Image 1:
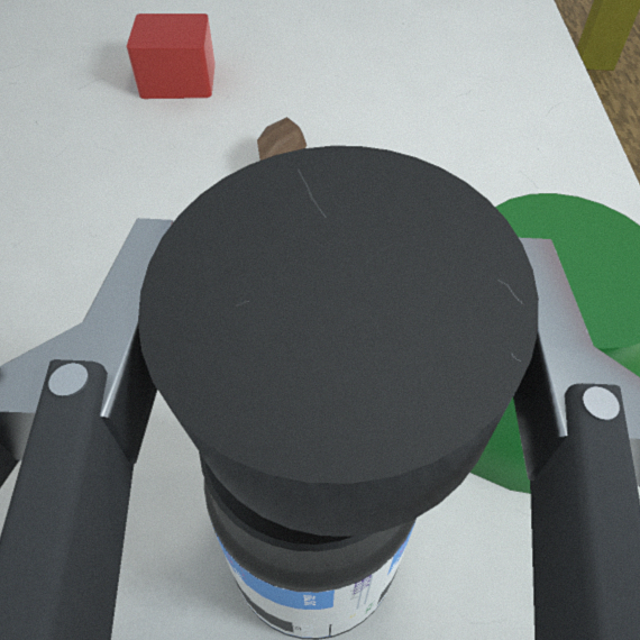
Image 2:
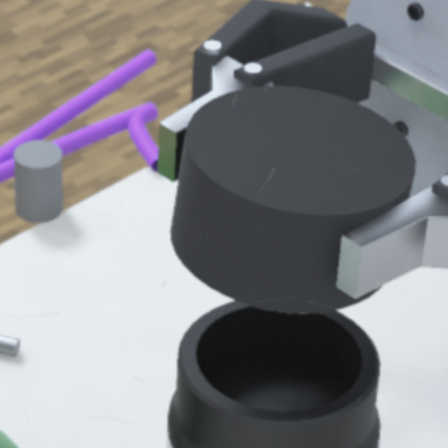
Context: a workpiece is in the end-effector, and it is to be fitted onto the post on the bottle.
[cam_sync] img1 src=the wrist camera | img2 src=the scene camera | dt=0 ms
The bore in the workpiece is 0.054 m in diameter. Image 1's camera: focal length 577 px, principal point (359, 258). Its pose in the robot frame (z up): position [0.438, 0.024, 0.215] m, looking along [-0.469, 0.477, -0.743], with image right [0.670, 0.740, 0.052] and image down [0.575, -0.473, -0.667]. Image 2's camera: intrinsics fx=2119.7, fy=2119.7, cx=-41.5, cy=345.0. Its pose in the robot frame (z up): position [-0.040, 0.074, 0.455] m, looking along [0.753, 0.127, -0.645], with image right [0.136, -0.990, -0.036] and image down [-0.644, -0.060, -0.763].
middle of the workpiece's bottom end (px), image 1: (343, 370)
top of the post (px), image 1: (315, 426)
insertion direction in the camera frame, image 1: [-0.05, 0.67, 0.74]
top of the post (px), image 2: (278, 356)
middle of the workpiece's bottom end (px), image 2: (280, 245)
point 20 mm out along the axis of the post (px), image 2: (283, 297)
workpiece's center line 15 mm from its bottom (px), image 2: (290, 197)
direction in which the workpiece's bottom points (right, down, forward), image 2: [-0.07, 0.78, 0.63]
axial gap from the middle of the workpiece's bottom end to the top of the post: 32 mm
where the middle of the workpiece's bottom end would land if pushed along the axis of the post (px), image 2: (273, 339)
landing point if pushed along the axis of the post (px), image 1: (339, 442)
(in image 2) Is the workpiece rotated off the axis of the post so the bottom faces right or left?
left
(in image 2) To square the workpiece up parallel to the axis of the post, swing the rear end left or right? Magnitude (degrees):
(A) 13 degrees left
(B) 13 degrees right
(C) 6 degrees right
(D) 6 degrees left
D
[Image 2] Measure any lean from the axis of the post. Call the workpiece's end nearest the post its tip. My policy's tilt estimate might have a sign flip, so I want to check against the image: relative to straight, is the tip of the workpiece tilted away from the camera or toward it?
The tip is tilted toward the camera.
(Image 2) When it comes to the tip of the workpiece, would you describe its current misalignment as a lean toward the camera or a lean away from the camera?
Toward
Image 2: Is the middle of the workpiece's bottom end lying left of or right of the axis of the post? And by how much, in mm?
left, 2 mm
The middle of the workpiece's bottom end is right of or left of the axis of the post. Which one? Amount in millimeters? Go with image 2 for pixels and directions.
left, 2 mm
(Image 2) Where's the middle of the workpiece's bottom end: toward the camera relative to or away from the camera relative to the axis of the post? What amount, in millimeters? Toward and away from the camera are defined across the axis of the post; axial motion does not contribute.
away, 7 mm
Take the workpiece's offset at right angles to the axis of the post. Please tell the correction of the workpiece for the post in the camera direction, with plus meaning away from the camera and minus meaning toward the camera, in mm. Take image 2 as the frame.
-7 mm
